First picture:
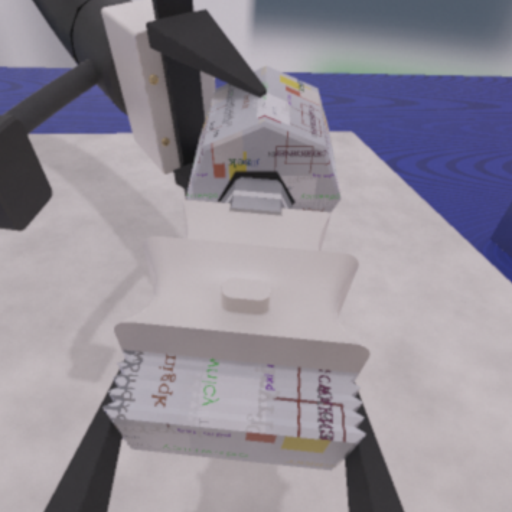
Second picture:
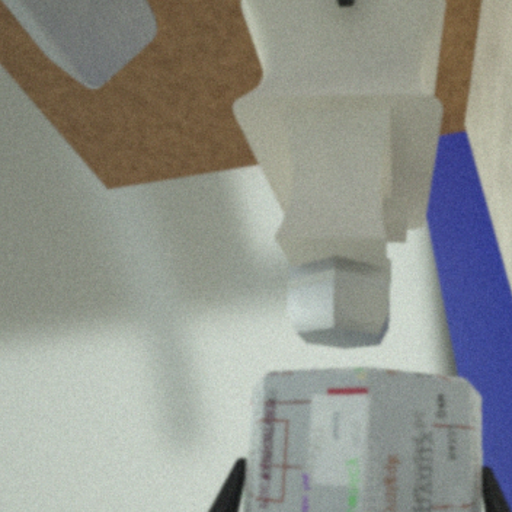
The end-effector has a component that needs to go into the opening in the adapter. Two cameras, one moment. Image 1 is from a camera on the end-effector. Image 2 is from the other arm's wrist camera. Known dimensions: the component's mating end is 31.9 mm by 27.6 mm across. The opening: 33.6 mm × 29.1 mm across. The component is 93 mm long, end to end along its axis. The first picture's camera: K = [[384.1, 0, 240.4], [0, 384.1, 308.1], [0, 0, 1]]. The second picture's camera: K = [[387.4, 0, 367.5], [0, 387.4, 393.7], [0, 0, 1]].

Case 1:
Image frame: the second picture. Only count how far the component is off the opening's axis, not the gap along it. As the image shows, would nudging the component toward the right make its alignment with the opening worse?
No
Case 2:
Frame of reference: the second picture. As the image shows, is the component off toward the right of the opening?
No
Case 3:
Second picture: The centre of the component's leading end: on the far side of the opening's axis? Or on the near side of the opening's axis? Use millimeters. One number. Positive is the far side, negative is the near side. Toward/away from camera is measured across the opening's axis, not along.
1.1
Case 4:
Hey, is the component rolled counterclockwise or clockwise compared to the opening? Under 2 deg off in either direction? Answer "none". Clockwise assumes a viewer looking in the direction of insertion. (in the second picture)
Clockwise
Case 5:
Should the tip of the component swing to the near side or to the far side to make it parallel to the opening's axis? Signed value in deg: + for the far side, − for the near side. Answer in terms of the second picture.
-2.2
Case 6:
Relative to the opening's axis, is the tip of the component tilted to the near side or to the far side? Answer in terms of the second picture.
Far side
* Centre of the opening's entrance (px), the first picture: (256, 201)
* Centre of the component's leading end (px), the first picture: (257, 204)
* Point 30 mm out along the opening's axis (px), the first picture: (253, 250)
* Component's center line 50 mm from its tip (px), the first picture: (246, 306)
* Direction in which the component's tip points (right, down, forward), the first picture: [0.09, -0.79, 0.60]
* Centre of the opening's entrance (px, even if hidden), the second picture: (369, 387)
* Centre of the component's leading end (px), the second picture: (340, 339)
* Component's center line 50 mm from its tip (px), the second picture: (348, 175)
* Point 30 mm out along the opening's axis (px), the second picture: (372, 284)
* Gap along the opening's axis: 13.6 mm
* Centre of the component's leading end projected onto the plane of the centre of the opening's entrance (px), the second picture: (338, 386)
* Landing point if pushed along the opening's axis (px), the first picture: (258, 183)
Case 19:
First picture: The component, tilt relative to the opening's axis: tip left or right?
Right
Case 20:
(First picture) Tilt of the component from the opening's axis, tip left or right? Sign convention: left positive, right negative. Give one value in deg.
-2.1
